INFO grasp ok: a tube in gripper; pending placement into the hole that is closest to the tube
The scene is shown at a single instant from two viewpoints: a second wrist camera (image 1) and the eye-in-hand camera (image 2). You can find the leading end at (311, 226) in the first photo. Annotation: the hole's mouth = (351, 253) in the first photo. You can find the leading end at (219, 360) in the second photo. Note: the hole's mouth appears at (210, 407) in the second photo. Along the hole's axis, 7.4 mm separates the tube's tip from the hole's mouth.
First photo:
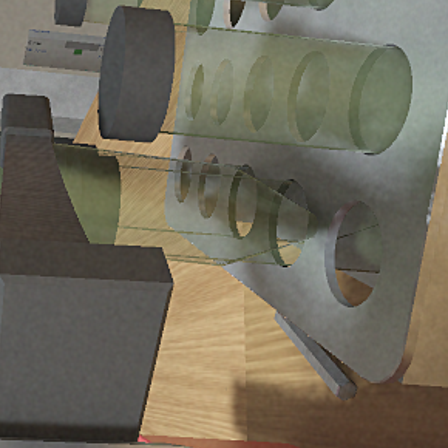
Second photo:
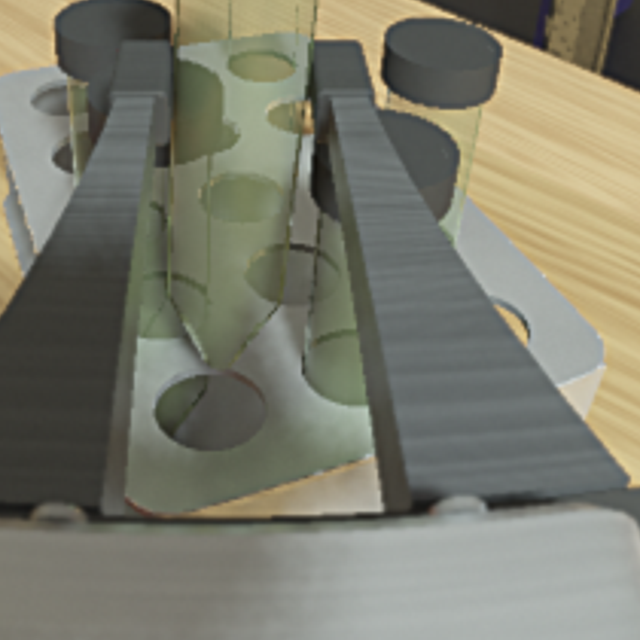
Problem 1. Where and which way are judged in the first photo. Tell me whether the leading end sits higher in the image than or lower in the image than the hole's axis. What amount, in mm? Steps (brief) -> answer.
Leading end at (311, 226), hole at (351, 253)
Gap along the axis ≈ 7.4 mm
Pushed straight in, it lands at (341, 228)
Its miss has a component of 23.5 px up in the image
Scale that way ≈ 4.18 px/mm
Offset = 23.5 / 4.18 = 5.6 mm
Final answer: higher, 5.6 mm
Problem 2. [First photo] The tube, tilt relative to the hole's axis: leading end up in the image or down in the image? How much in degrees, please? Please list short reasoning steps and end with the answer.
Leading end at (311, 226)
50 mm back along its center line: (109, 202)
If it were straight, that would be at (108, 208)
The difference has a component of 7.0 px up in the image
At about 4.23 px/mm, that's 7.0 / 4.23 = 1.7 mm
Its back end leans asin(1.7 / 50) = 2° that way, so its leading end points down in the image
Final answer: down, 2 deg
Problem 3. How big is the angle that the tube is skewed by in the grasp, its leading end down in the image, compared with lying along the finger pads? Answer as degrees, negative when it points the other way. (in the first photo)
4
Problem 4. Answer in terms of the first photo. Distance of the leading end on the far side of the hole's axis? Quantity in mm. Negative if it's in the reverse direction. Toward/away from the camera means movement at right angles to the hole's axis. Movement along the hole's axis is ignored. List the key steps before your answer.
The first photo: leading end at (311, 226), hole at (351, 253)
The second photo: leading end at (219, 360), hole at (210, 407)
Let g be the gap along the axis, d the offset away from the first photo's camera, and s the offset downward in the first photo
s ≈ -5.6 mm
In the first photo it looks 9.1 mm out along the axis: 0.87 g + 0.49 d + 0.01 s = 9.1
In the second photo it looks 2.0 mm across the axis (right is positive): -0.51 d - 0.86 s = 2.0
Solving: g = 7.4 mm, d = 5.5 mm
Final answer: 5.5
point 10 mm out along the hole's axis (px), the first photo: (310, 250)
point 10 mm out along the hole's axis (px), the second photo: (210, 377)
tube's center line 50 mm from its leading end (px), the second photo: (233, 177)
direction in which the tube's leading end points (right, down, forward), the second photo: [-0.08, 0.87, 0.49]
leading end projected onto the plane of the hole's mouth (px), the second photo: (219, 382)
